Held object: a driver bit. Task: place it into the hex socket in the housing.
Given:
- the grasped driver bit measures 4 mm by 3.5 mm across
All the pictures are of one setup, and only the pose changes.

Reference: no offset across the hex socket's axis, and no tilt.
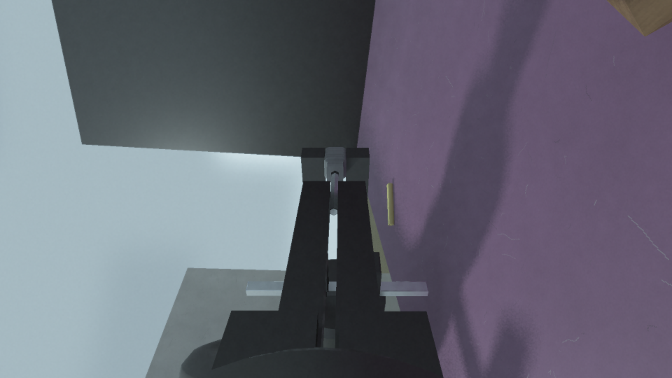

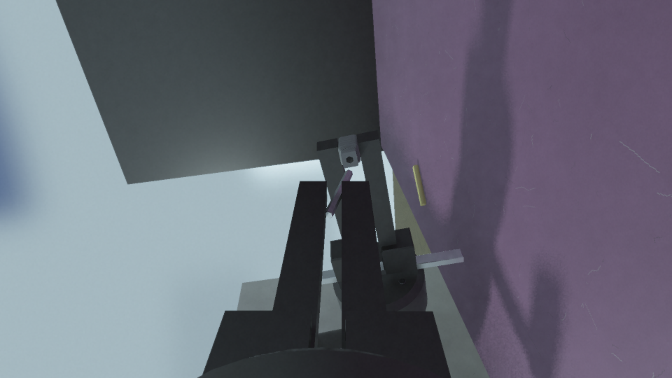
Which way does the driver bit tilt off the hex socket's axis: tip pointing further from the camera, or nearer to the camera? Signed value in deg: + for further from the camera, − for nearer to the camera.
-7

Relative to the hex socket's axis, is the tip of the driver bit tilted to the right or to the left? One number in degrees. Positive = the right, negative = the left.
16

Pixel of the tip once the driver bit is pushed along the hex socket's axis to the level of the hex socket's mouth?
(348, 155)

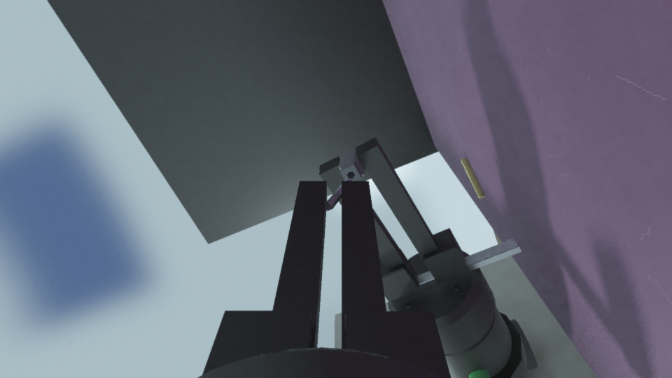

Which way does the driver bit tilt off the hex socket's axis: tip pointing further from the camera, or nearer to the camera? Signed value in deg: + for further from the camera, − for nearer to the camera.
4

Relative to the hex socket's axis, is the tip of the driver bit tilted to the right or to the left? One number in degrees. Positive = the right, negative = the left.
11

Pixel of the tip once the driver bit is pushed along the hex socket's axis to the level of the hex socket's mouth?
(349, 173)

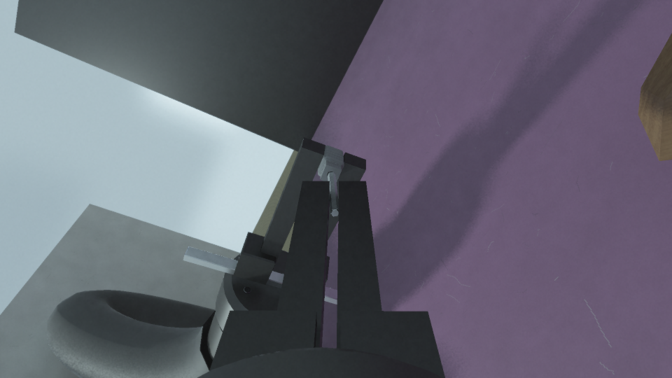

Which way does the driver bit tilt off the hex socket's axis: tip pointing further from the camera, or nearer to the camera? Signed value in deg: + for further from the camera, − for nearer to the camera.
-1

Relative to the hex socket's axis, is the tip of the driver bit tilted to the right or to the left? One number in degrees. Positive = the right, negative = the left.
-2

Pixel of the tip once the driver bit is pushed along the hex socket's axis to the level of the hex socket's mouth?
(331, 173)

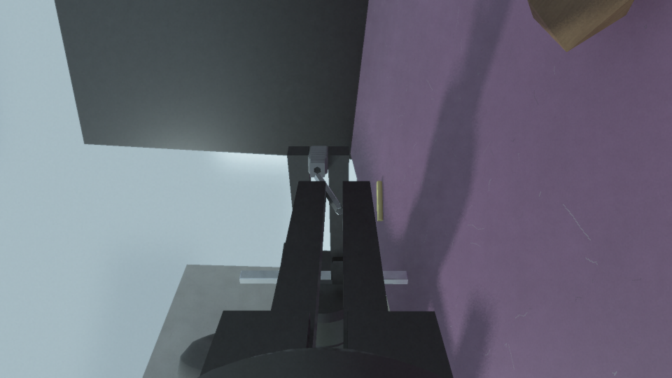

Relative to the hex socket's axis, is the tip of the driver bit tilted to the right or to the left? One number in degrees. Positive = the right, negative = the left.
-18

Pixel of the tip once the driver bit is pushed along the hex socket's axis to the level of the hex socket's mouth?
(320, 157)

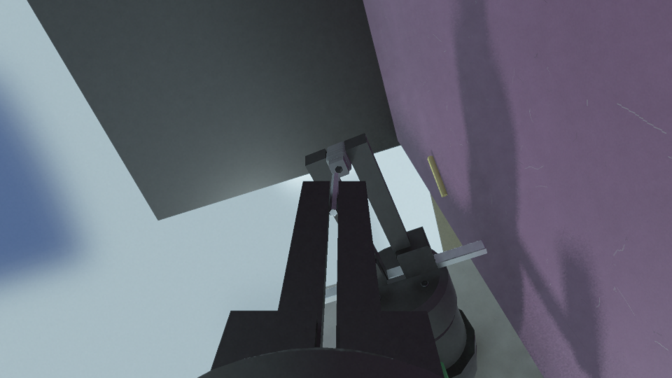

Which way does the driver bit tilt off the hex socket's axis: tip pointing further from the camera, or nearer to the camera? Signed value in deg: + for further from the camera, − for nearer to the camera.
-1

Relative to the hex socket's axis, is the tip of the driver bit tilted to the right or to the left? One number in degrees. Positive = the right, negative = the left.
1

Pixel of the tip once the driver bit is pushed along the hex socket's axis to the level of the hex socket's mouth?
(336, 168)

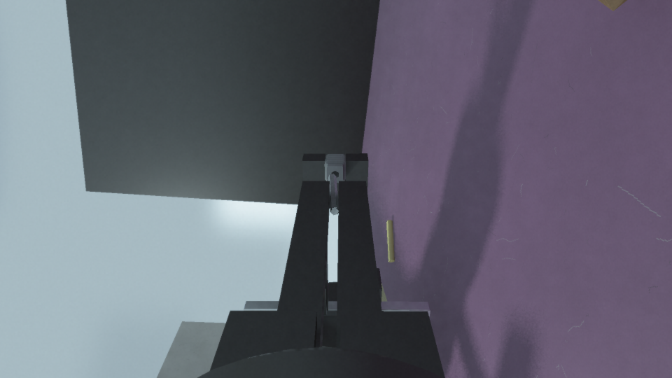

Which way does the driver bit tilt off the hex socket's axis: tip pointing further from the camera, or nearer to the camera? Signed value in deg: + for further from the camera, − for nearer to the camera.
-8

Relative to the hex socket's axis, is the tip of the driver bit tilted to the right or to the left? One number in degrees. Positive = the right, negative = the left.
-4

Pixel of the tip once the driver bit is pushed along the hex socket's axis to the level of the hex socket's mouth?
(332, 172)

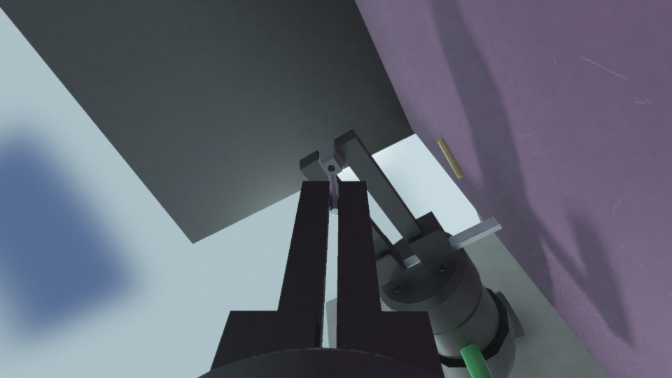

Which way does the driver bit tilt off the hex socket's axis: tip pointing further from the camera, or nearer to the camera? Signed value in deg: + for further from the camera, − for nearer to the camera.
1

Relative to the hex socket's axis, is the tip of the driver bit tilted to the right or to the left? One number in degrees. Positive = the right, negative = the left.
-3

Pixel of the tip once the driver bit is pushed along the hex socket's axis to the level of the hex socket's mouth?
(332, 166)
